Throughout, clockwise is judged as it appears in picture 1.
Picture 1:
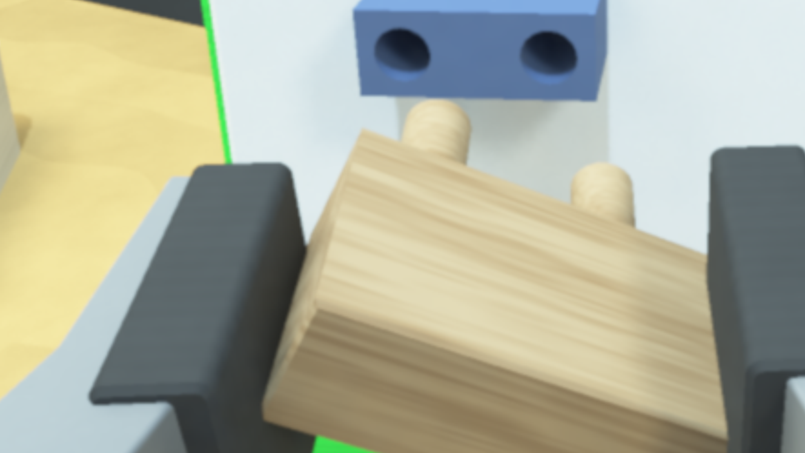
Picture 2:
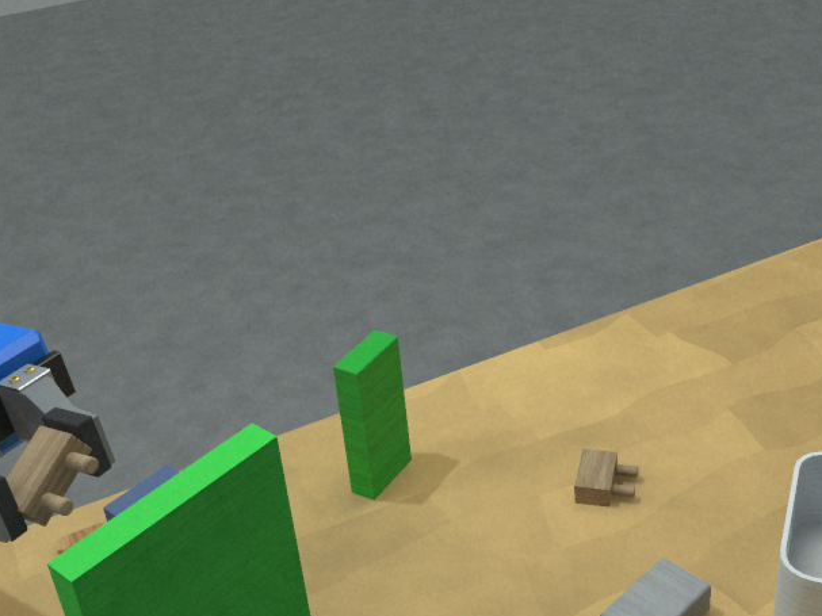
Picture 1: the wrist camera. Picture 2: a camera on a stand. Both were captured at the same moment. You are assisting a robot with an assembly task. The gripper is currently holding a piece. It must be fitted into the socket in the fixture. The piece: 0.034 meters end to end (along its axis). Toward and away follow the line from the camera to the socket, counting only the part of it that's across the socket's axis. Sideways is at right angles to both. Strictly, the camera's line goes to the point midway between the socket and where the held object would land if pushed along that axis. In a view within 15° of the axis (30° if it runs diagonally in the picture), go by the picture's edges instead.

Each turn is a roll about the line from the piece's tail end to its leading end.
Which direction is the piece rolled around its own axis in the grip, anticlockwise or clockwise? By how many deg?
clockwise, 28 degrees

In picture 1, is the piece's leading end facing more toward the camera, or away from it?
away
